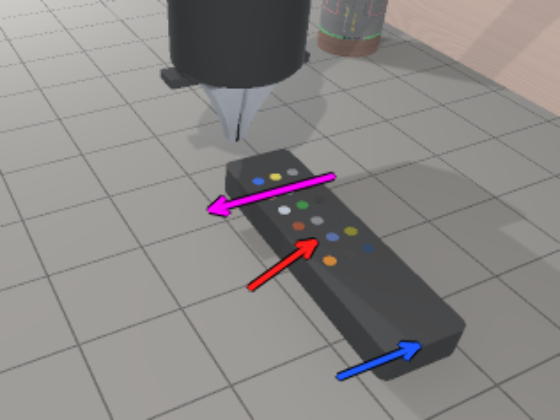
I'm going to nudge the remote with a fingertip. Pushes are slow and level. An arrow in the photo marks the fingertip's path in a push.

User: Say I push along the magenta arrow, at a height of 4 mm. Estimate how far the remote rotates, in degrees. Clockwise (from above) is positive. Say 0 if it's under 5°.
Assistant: -38

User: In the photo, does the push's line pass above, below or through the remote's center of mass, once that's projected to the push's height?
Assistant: Above it

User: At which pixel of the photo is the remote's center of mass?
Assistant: [326, 246]

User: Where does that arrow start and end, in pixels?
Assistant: From [332, 176] to [211, 209]
